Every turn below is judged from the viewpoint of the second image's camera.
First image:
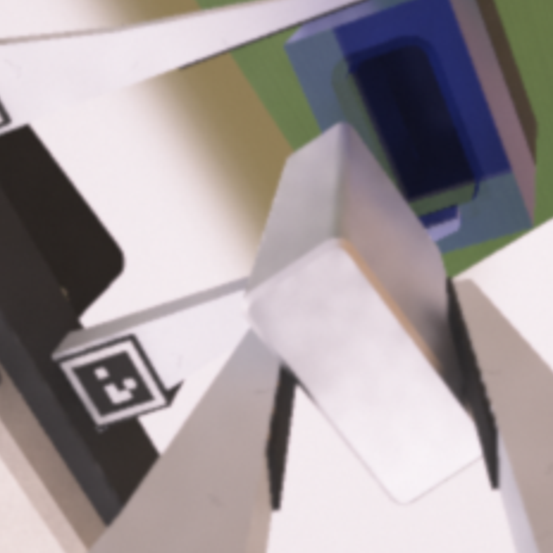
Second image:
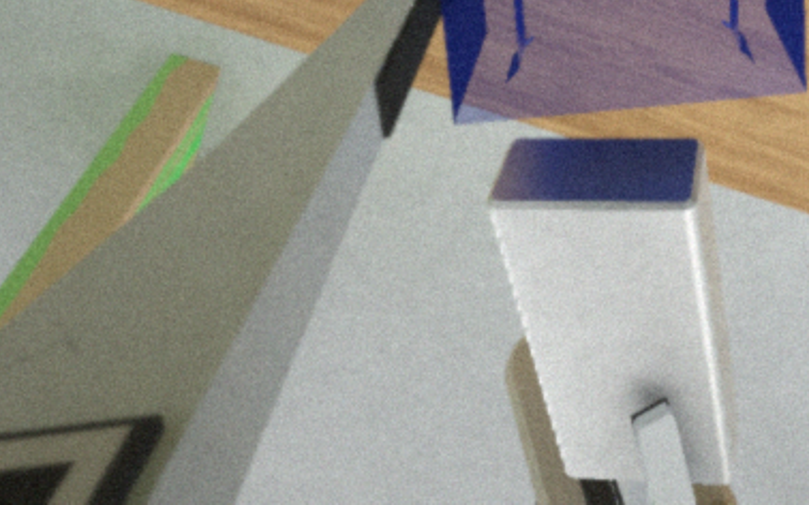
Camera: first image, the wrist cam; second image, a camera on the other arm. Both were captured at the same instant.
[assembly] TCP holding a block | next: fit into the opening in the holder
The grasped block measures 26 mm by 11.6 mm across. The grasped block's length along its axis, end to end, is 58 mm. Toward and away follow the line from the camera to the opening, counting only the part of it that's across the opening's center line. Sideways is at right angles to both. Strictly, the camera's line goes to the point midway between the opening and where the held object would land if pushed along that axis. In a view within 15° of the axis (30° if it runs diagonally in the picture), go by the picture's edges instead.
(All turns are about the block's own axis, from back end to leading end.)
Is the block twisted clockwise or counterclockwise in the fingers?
clockwise
